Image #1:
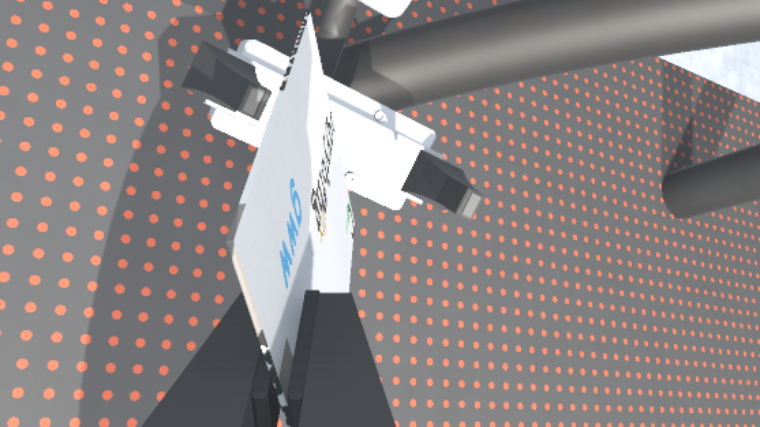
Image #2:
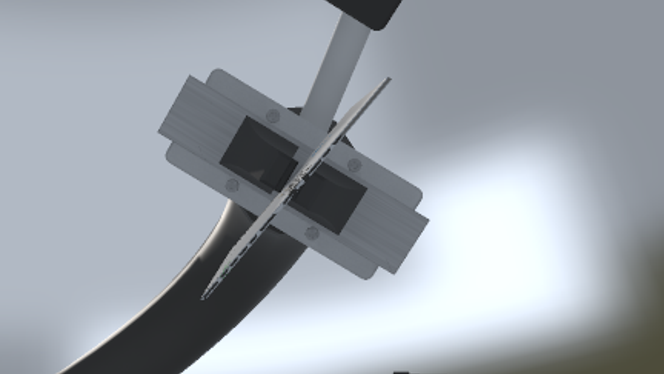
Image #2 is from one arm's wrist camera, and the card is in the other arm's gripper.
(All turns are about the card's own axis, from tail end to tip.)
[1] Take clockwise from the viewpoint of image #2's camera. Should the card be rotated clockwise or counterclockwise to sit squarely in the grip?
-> Counterclockwise
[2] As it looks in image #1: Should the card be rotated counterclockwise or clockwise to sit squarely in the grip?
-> Clockwise
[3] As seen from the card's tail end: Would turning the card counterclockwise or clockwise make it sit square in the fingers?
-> Clockwise
